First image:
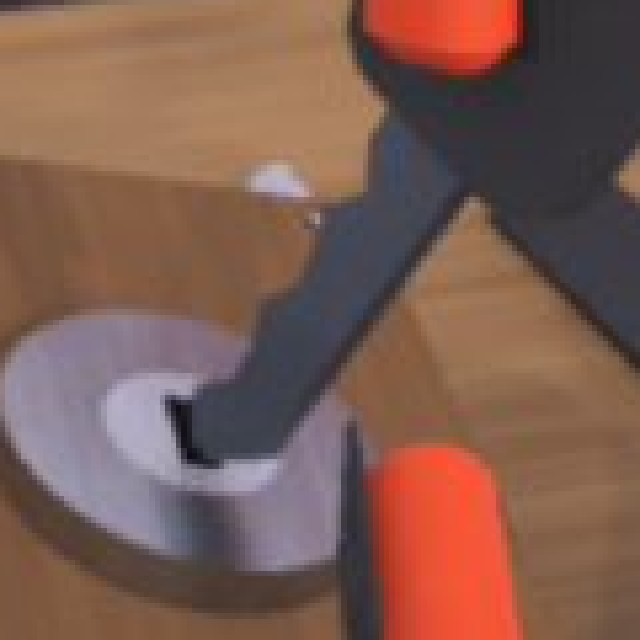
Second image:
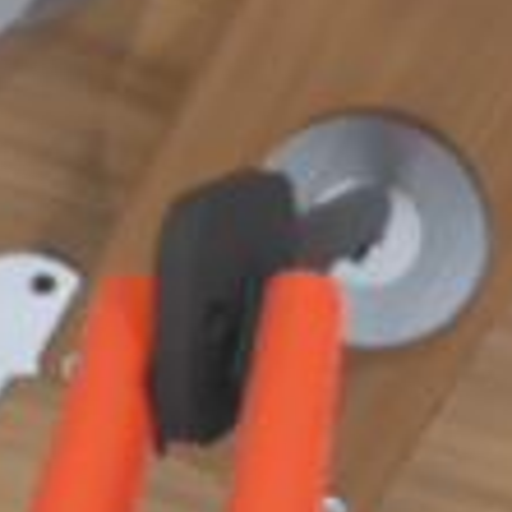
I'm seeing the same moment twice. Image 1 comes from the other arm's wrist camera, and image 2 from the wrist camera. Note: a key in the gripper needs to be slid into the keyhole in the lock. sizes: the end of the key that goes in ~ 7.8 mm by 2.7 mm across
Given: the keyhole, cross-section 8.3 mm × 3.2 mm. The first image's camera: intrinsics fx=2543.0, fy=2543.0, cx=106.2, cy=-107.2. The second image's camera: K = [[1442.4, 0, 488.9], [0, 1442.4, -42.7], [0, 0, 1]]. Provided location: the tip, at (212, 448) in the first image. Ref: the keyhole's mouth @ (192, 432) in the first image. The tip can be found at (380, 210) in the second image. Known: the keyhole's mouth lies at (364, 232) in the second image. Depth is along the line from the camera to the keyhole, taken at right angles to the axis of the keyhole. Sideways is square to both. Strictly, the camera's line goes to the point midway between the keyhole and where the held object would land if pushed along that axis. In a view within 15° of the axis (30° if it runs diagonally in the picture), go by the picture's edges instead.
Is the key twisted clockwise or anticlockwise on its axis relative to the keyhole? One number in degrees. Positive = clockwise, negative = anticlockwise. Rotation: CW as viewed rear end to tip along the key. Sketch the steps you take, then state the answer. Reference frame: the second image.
Across its tip, its midline runs from (380, 219) to (380, 200)
Matched to the keyhole, that would run from (375, 218) to (385, 202)
So it's rolled about 30° anticlockwise
=> -30
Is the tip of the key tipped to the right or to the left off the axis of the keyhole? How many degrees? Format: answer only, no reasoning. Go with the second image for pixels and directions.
right, 14°
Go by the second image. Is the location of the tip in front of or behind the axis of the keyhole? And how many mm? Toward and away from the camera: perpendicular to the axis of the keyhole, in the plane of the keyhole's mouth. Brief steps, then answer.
The second image: tip at (380, 210), keyhole at (364, 232)
The first image: tip at (212, 448), keyhole at (192, 432)
Let g be the gap along the axis, d the offset away from the second image's camera, and s the offset to the right in the second image
s ≈ 0.7 mm
In the second image it looks -3.1 mm out along the axis: 0.42 g + 0.91 d = -3.1
In the first image it looks -0.6 mm out along the axis: 0.82 g + 0.48 d - 0.3 s = -0.6
Solving: g = 2.1 mm, d = -4.4 mm
=> in front, 4.4 mm
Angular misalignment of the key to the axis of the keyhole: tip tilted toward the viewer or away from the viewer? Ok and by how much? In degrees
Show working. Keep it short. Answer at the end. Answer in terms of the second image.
Tip at (380, 210)
50 mm back along its center line: (180, 328)
If it were straight, that would be at (288, 432)
The difference has a component of 43.3 px toward the viewer
At about 10.51 px/mm, that's 43.3 / 10.51 = 4.1 mm
Its rear end leans asin(4.1 / 50) = 5° that way, so its tip points away from the viewer
=> away, 5°
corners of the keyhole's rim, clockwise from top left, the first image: (160, 394), (201, 399), (224, 471), (182, 466)
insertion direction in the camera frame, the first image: [-0.26, 0.88, 0.40]
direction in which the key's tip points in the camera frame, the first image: [-0.50, 0.79, 0.37]
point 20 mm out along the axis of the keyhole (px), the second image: (333, 306)
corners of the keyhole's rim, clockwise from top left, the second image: (369, 198), (393, 212), (359, 266), (336, 253)
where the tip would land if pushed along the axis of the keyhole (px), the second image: (383, 203)
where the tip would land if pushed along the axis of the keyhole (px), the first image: (203, 471)
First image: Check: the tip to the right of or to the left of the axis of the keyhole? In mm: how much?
right, 1.7 mm
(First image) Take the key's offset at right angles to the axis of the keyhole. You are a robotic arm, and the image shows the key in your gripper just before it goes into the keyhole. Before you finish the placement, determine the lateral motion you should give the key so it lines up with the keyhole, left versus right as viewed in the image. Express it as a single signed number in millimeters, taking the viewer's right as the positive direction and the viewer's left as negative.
-1.7 mm
